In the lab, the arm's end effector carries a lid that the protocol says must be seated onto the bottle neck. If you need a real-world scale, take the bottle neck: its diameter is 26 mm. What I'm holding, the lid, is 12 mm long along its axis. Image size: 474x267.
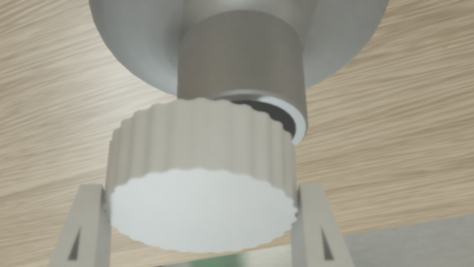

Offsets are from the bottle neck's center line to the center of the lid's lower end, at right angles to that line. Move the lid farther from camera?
Yes
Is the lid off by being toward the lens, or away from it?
Toward the lens, 9 mm.
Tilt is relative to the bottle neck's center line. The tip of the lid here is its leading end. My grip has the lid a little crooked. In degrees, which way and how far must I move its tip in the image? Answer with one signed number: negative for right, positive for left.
1.6°
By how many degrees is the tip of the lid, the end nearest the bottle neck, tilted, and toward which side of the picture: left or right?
1.6° to the right
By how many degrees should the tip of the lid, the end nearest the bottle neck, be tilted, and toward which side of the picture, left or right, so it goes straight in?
1.6° to the left
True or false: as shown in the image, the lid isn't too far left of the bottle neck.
False
